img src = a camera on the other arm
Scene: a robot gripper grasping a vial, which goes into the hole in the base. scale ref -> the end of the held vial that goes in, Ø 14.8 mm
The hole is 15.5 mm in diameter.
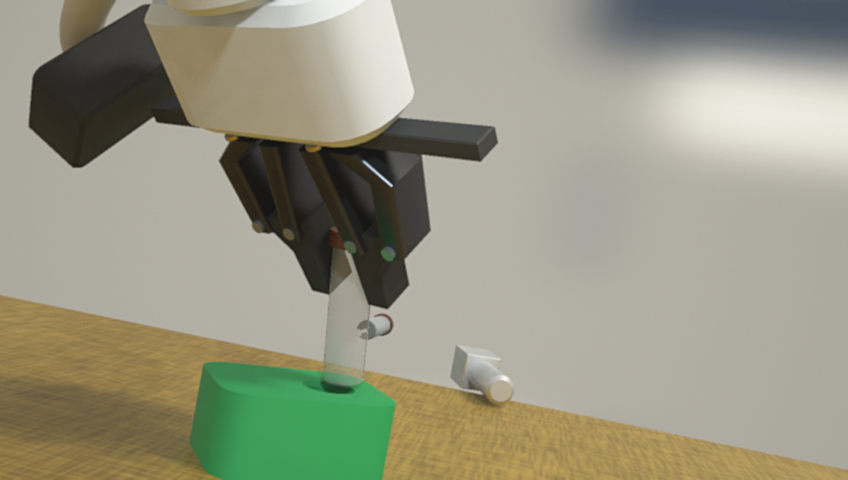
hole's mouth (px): (328, 387)
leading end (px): (342, 380)
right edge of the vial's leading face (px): (361, 382)
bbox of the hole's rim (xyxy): [306, 381, 350, 392]
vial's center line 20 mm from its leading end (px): (347, 327)
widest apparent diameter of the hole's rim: 44 px
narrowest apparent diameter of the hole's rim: 9 px
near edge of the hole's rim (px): (327, 391)
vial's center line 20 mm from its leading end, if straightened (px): (352, 325)
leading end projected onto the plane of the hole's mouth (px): (341, 386)
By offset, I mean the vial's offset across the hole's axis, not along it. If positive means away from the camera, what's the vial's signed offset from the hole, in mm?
+4.4 mm
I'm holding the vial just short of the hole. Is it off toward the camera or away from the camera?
It's off away from the camera.
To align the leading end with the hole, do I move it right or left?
left
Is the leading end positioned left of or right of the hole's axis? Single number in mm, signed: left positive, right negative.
-4.5
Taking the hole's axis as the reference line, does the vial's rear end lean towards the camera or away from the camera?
towards
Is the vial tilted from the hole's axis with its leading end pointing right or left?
right
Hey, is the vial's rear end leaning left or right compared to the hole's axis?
left
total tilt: 11°
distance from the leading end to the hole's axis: 6.3 mm
